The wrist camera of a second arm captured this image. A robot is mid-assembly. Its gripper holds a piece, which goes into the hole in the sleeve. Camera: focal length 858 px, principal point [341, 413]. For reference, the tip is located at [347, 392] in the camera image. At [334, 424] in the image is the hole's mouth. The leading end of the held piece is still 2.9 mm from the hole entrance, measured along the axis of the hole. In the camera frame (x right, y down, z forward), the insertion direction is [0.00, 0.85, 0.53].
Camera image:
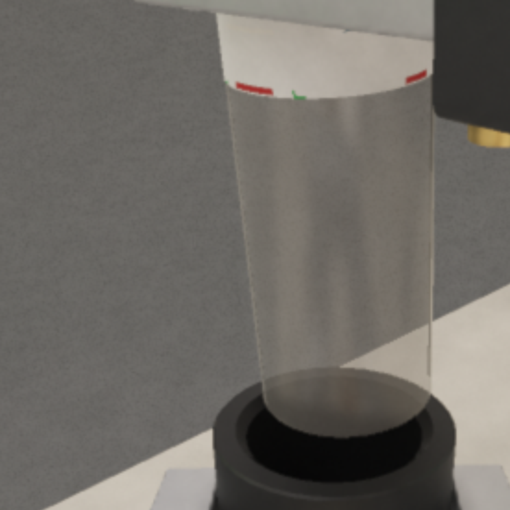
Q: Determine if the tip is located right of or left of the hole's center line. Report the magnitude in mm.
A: 2.1 mm right
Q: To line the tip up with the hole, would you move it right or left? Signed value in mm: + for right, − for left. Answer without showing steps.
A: -2.1
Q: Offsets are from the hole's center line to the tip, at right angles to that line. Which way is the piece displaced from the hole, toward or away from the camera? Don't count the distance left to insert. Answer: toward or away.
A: away
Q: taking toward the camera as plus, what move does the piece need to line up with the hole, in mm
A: +5.2 mm
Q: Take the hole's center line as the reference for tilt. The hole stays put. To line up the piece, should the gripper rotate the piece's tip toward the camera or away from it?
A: Rotate the tip 3° toward the camera.
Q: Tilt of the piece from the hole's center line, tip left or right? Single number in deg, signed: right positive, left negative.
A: +3
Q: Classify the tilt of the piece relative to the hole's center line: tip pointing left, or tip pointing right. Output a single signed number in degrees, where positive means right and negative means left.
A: +3
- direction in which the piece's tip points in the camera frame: [0.05, 0.82, 0.57]
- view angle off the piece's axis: 57°
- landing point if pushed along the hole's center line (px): [347, 407]
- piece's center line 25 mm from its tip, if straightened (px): [347, 245]
